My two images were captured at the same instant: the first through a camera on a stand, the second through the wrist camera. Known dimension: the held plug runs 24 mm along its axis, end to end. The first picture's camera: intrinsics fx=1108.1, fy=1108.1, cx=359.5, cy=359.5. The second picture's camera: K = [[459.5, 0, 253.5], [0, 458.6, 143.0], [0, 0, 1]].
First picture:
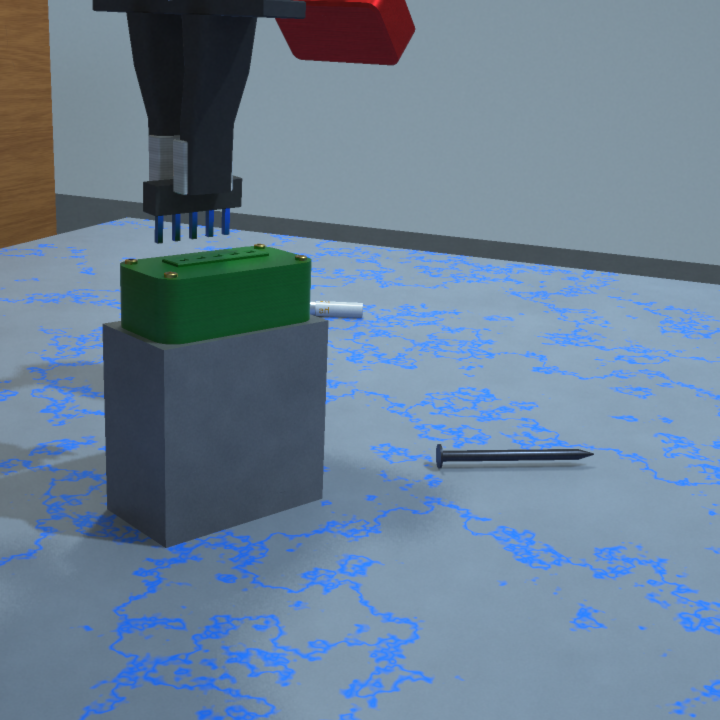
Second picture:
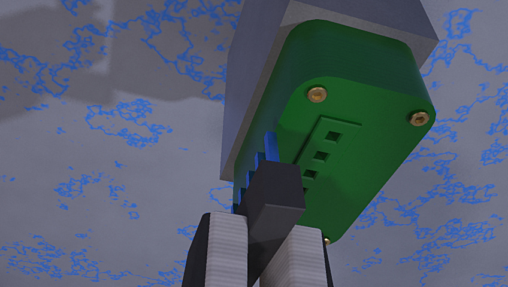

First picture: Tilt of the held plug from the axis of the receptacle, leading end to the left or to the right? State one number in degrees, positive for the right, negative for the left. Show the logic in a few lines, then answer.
Leading end at [192, 238]
10 mm back along its center line: [193, 214]
If it were straight, that would be at [192, 213]
The difference has a component of 0.5 px to the right
At about 2.51 px/mm, that's 0.5 / 2.51 = 0.2 mm
Its tail end leans asin(0.2 / 10) = 1° that way, so its leading end points to the left
Final answer: -1
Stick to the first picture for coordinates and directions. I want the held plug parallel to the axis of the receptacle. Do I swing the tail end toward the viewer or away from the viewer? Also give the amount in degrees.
Away, 3°
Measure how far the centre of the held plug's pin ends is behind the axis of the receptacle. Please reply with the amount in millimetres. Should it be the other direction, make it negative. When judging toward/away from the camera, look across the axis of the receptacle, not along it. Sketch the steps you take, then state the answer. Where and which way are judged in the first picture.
The first picture: leading end at [192, 238], receptacle at [216, 255]
The second picture: leading end at [251, 173], receptacle at [309, 174]
Let g be the gap along the axis, d the offset away from the first picture's camera, and s the offset to the right in the first picture
s ≈ -9.5 mm
In the first picture it looks 6.8 mm out along the axis: 0.98 g + 0.2 d = 6.8
In the second picture it looks -1.9 mm out along the axis: 0.78 g - 0.54 d - 0.32 s = -1.9
Solving: g = 3.9 mm, d = 14.8 mm
Final answer: 14.8
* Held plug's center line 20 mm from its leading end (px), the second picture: [255, 239]
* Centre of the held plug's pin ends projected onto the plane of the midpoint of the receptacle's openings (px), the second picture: [251, 162]
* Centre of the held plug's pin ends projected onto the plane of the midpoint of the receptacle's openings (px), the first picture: [192, 248]
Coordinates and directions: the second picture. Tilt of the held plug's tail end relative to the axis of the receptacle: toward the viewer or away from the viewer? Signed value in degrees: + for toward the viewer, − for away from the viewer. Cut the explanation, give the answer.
-2
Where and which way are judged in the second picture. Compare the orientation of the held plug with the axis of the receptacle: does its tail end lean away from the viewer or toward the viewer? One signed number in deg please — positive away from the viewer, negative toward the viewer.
2
